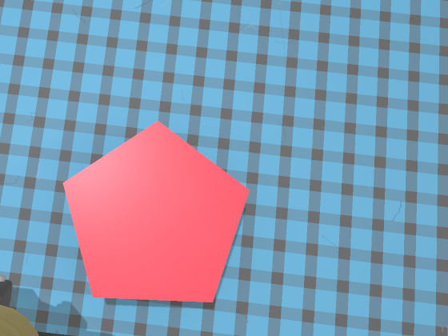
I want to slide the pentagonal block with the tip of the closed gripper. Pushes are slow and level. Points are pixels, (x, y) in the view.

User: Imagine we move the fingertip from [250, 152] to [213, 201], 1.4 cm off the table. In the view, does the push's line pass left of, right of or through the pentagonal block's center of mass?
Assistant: Right of it

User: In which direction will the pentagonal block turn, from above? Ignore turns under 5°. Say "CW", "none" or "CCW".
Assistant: CW
